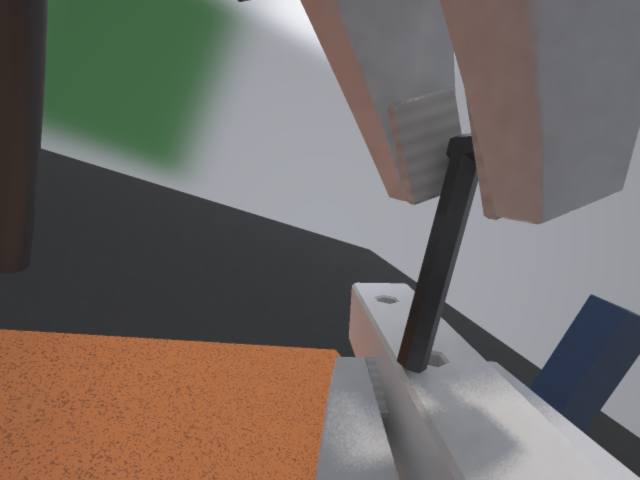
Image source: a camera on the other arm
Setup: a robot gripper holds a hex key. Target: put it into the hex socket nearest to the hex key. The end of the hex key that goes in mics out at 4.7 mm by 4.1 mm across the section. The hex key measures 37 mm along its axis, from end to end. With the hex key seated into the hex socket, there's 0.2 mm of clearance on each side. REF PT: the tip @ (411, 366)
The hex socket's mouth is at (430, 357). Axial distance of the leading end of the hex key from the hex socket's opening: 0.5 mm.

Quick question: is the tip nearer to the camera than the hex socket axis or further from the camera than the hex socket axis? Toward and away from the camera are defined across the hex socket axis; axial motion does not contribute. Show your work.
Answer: Tip at (411, 366), hex socket at (430, 357)
Gap along the axis ≈ 0.5 mm
Pushed straight in, it lands at (410, 369)
Its miss has a component of 15.7 px nearer to the camera
Scale that way ≈ 2.98 px/mm
Offset = 15.7 / 2.98 = 5.3 mm
Final answer: nearer

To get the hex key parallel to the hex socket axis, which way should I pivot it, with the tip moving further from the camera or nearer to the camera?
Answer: further

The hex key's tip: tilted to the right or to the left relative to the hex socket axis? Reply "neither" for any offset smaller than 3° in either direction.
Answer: left

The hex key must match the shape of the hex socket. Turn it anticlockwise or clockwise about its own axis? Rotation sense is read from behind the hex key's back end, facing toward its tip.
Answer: clockwise

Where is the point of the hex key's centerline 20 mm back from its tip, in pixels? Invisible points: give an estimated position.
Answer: (444, 243)

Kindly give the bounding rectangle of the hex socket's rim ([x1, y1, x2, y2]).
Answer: [415, 350, 445, 365]

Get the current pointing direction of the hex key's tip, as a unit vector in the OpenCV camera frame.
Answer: [-0.22, 0.97, 0.12]

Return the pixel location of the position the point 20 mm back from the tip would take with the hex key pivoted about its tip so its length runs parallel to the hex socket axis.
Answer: (423, 241)

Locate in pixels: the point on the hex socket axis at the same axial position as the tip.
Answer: (430, 354)
